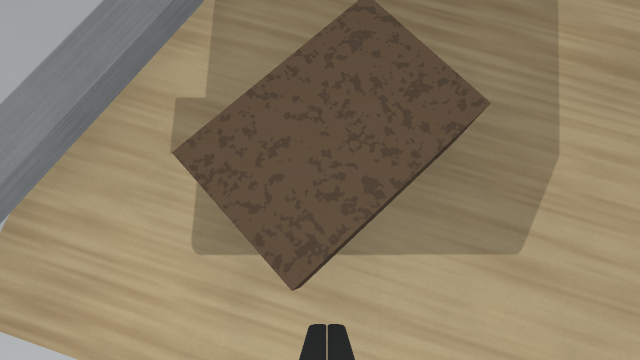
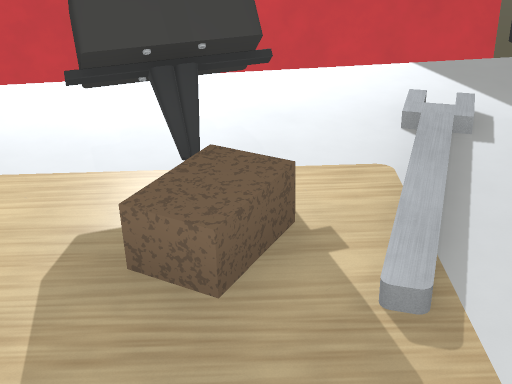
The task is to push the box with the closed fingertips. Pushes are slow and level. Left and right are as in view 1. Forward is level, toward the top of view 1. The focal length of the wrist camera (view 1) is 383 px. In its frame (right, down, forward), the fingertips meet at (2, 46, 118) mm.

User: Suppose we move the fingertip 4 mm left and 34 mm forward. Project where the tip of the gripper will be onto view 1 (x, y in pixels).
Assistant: (314, 220)

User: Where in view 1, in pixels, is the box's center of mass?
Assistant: (332, 147)

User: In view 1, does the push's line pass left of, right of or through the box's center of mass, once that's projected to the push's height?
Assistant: Left of it

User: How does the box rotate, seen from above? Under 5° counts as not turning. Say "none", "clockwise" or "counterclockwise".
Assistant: clockwise
